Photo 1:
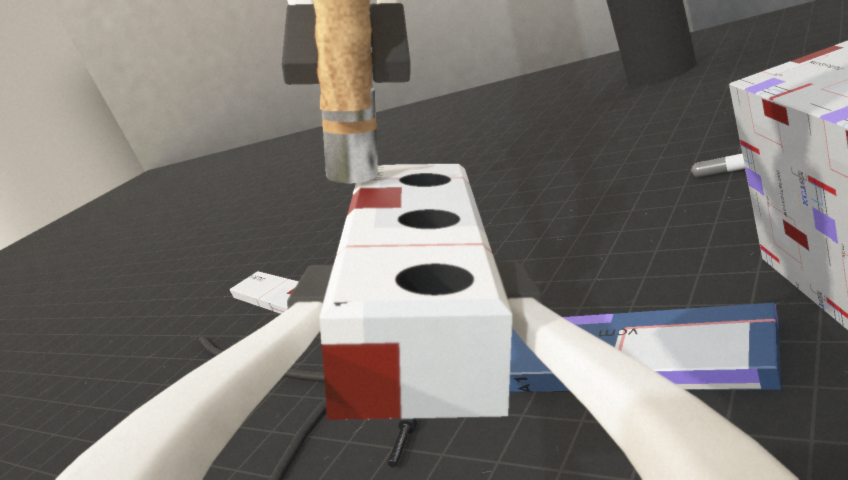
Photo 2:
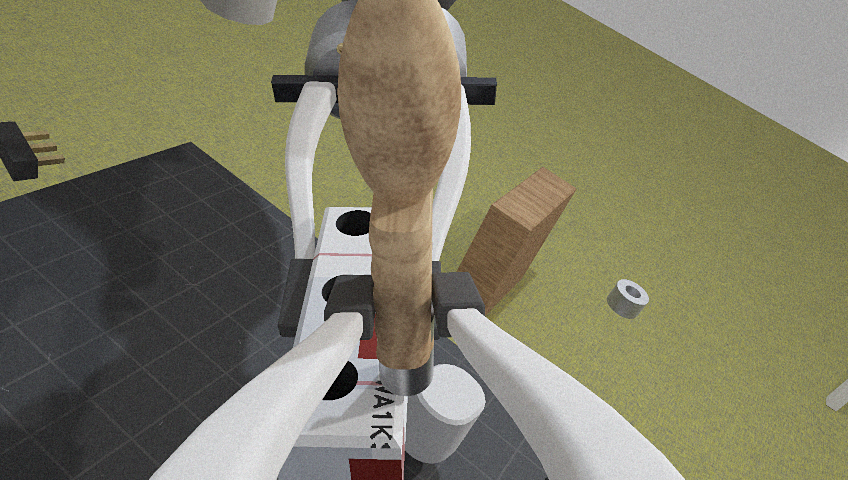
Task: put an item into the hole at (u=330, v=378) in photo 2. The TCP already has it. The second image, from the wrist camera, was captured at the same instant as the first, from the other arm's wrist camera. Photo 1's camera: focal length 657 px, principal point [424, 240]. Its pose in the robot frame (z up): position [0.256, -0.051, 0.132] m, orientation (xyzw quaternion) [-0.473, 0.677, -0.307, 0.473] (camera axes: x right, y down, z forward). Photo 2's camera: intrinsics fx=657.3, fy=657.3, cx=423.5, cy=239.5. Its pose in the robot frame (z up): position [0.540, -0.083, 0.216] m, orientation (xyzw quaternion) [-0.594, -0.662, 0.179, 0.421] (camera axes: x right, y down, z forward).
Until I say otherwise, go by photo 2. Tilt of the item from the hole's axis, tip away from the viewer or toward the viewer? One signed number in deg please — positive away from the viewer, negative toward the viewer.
0.0

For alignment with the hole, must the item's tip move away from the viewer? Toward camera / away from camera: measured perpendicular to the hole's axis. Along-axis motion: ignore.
yes

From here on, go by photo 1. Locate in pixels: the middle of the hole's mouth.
[425, 179]

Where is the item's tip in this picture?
[352, 176]

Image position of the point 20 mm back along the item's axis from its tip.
[348, 102]

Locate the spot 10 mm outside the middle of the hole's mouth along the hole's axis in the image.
[424, 143]

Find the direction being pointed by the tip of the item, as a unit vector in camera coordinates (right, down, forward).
[0.01, 0.94, 0.35]

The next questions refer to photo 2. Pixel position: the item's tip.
[406, 375]

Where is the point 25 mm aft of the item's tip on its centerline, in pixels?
[404, 307]

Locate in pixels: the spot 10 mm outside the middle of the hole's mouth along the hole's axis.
[327, 352]

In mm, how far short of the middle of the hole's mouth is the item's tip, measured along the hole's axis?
1.3 mm

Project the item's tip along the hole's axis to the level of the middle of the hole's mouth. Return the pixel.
[406, 378]

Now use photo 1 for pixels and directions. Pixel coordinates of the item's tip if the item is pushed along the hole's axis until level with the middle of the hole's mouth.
[352, 181]
